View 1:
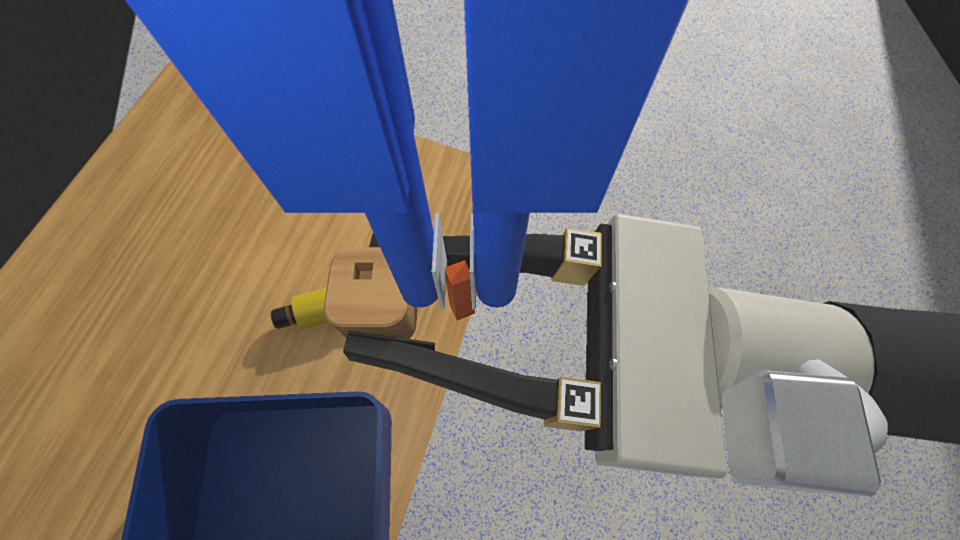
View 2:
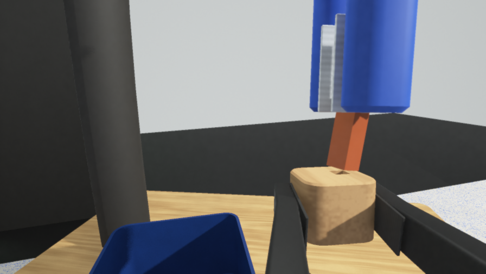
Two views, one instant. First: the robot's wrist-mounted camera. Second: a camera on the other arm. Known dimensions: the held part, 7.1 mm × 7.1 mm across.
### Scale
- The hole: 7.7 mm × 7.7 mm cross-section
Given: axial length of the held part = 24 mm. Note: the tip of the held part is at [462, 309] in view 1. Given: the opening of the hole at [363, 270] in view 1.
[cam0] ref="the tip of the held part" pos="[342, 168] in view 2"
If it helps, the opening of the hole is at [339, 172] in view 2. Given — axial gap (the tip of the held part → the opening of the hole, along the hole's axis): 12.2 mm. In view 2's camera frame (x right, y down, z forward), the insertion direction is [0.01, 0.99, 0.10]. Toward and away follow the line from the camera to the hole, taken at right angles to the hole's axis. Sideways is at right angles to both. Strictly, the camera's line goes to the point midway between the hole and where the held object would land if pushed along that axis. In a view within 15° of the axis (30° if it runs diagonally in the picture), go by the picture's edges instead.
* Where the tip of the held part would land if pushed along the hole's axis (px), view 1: [463, 319]
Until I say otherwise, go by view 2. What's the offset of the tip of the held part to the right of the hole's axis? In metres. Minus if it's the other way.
0.0010
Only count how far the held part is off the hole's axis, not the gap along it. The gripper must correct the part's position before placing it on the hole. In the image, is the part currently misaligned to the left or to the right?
To the right
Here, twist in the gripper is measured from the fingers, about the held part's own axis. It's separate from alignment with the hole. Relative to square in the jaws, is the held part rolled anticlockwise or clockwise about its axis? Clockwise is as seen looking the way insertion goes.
Anticlockwise
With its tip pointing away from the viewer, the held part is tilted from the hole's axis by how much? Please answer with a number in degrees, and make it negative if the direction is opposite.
-5
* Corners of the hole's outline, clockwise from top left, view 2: [328, 170], [342, 170], [350, 173], [335, 174]
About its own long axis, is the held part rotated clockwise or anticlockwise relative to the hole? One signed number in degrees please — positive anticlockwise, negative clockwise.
24
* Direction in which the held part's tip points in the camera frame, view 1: [0.01, 0.55, 0.84]
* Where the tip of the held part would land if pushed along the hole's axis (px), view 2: [341, 203]
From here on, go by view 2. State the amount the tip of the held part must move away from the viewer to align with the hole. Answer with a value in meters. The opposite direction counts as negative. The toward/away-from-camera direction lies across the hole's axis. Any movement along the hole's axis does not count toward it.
0.0460
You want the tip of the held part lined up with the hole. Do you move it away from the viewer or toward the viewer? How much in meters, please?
Away, 0.0460 m
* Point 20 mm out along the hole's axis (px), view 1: [349, 248]
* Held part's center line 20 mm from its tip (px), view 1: [459, 279]
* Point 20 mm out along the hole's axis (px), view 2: [340, 132]
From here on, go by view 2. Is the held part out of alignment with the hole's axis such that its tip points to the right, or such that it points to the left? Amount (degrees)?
Left, 8°
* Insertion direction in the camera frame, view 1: [0.00, 0.40, 0.92]
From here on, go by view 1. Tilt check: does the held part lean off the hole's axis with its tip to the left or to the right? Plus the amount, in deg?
Left, 4°
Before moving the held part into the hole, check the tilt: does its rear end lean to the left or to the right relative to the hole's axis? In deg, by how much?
Right, 4°
